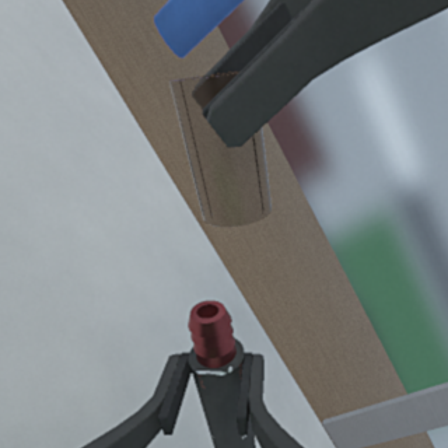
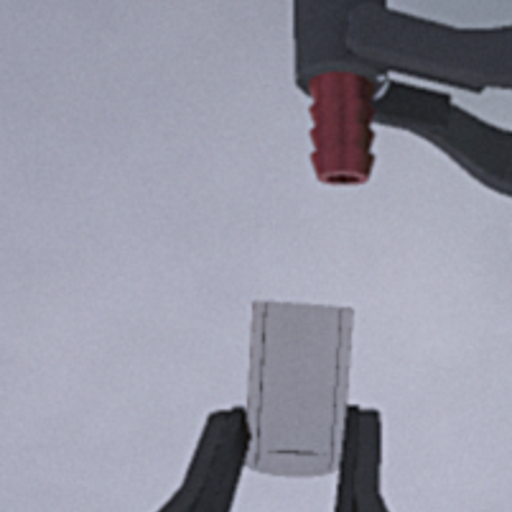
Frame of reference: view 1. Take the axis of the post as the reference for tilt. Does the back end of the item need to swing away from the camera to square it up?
No
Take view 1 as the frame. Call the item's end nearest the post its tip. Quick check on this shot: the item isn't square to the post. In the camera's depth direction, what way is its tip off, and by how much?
Toward the camera, 5°
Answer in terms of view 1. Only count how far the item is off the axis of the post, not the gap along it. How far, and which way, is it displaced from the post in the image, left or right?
11.1 mm right
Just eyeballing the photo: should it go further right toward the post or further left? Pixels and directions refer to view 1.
It should go further left.
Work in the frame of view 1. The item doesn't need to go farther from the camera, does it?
No, it doesn't.
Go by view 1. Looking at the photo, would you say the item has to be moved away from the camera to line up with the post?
No
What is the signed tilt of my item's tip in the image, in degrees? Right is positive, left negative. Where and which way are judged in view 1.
4°
